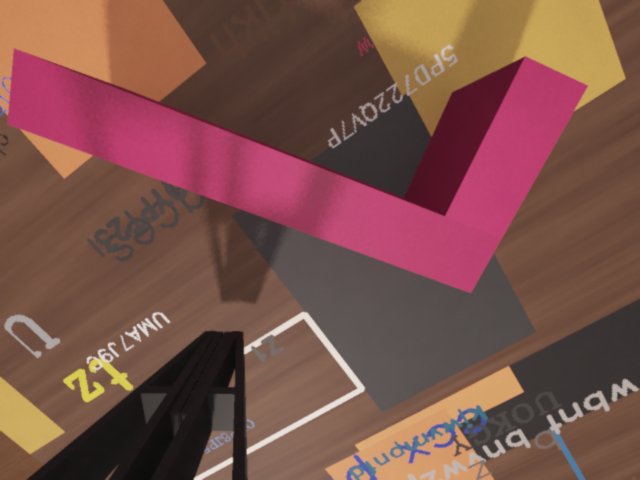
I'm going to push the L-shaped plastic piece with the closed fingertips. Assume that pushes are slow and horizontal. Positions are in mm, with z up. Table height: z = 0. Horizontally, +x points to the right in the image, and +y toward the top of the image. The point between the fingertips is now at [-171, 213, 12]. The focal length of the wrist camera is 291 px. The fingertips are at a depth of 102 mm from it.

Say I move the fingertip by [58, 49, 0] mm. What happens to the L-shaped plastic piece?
It slides, and turns counterclockwise by about 15° (seen from above).
